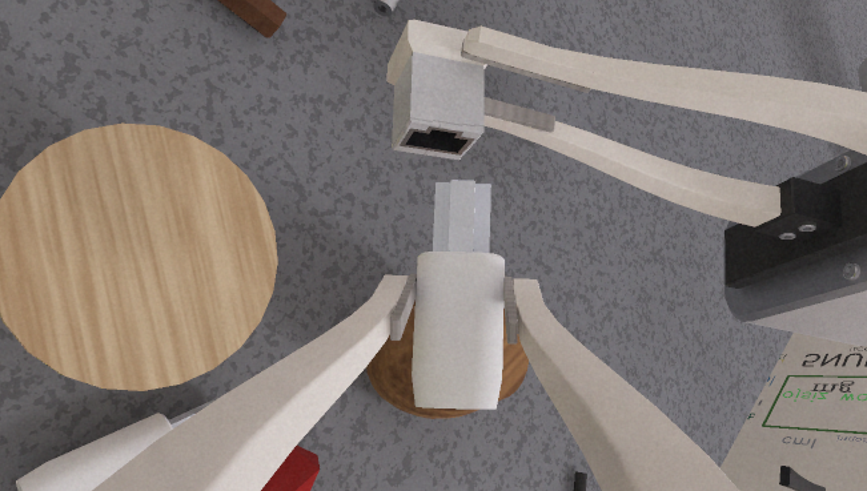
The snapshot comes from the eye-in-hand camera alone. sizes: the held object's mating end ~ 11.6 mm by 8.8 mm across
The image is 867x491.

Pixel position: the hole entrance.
(436, 142)
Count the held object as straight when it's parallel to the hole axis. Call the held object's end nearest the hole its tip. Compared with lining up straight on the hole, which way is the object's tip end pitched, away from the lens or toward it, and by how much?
Toward the lens, 6°
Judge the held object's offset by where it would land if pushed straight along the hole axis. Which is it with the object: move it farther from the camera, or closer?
Move it closer to the camera, 2.2 mm.
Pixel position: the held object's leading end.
(463, 186)
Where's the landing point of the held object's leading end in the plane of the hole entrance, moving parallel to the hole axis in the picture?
(464, 147)
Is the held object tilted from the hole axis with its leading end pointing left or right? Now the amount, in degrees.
Right, 1 degree
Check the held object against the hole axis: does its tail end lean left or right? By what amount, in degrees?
Left, 1 degree
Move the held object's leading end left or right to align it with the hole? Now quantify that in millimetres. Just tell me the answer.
Left, 6.0 mm
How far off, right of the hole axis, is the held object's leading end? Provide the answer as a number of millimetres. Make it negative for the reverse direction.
6.0
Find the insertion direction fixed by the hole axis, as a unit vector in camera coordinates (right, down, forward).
[0.00, -0.95, 0.32]
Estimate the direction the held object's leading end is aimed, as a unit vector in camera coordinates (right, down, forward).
[0.03, -0.97, 0.22]
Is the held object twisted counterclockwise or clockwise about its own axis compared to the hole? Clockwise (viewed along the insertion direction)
Counterclockwise
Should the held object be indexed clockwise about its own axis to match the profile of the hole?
Yes
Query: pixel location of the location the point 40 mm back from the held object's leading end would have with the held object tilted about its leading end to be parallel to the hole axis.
(462, 378)
